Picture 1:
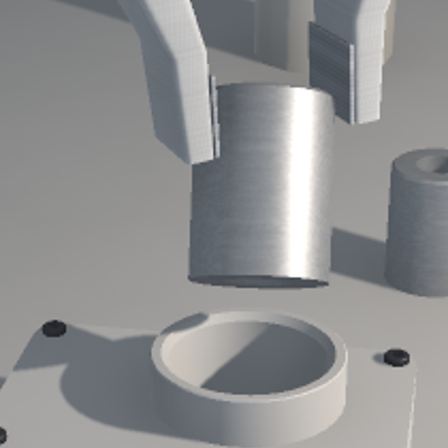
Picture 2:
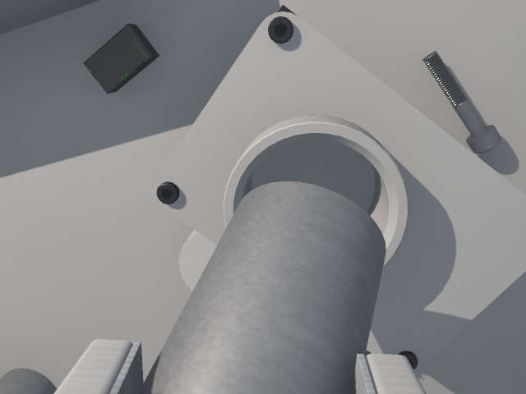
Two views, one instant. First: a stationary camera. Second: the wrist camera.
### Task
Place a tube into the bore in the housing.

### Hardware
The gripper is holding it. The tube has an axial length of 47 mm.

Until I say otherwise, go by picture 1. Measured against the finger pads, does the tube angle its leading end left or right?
left

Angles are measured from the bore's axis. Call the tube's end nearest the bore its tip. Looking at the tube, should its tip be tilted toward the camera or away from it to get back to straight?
away

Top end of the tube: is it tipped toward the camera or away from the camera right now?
away

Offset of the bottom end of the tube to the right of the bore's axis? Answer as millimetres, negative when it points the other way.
+2.3

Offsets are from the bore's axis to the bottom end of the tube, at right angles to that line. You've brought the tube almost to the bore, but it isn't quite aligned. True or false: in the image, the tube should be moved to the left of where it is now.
True

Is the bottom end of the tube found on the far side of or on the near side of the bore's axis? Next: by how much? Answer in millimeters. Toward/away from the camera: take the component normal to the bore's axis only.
0.4 mm to the near side

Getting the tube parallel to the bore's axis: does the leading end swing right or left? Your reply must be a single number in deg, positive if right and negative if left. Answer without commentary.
+1
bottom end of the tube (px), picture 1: (258, 282)
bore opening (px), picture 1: (248, 351)
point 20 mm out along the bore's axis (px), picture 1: (249, 280)
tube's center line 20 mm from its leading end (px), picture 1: (261, 202)
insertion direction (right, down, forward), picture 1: [0.03, 0.87, 0.49]
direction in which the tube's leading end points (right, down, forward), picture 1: [-0.04, 1.00, -0.04]
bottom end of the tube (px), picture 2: (307, 238)
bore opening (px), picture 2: (314, 214)
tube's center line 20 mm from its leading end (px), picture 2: (280, 312)
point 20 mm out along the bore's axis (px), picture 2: (315, 244)
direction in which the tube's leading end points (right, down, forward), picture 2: [0.34, -0.68, 0.64]
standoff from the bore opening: 19.9 mm
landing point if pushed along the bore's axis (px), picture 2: (307, 209)
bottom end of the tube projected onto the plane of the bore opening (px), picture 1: (257, 351)

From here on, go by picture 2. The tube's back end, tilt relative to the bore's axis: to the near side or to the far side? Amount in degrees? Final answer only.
27° to the far side
